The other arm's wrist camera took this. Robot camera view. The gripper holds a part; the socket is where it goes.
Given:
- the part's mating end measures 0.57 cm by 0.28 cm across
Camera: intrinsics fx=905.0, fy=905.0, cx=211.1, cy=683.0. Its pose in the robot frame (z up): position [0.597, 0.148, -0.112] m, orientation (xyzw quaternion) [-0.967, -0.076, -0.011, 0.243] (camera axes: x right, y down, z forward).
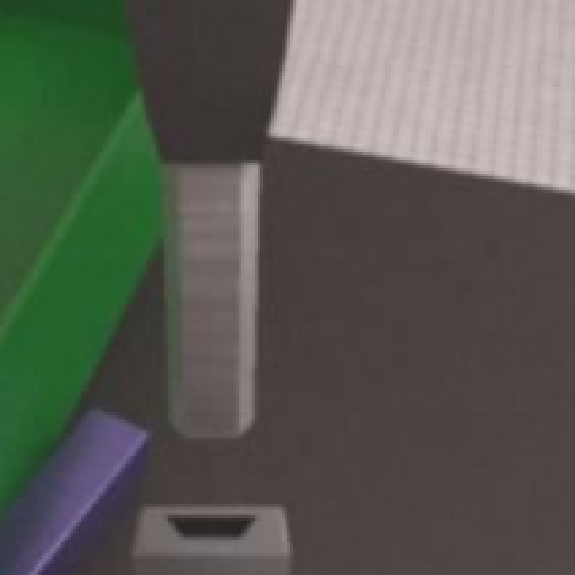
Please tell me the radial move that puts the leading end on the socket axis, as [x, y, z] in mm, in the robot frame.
[0.0, 0.1, -0.1]

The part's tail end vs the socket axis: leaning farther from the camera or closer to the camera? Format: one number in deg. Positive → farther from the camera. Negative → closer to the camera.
0

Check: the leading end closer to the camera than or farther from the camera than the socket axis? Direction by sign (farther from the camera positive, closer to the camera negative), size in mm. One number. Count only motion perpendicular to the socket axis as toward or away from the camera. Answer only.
-0.2

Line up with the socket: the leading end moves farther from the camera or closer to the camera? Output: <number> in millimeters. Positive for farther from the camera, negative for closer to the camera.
0.2

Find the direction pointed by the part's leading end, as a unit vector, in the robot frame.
[0.12, -0.45, -0.89]

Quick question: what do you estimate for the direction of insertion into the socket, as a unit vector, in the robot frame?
[0.12, -0.45, -0.89]

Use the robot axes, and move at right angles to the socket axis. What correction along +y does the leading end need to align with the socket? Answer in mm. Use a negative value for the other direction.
0.1

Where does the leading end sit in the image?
(211, 430)

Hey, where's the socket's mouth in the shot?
(211, 526)

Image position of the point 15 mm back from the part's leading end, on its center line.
(210, 174)

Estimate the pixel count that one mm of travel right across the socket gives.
14.0

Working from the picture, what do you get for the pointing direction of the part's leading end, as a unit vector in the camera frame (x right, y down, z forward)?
[0.00, 0.82, 0.57]

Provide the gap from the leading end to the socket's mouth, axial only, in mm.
7.0

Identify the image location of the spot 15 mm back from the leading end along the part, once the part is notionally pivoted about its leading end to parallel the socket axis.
(211, 174)

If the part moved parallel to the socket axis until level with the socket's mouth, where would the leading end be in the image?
(211, 527)
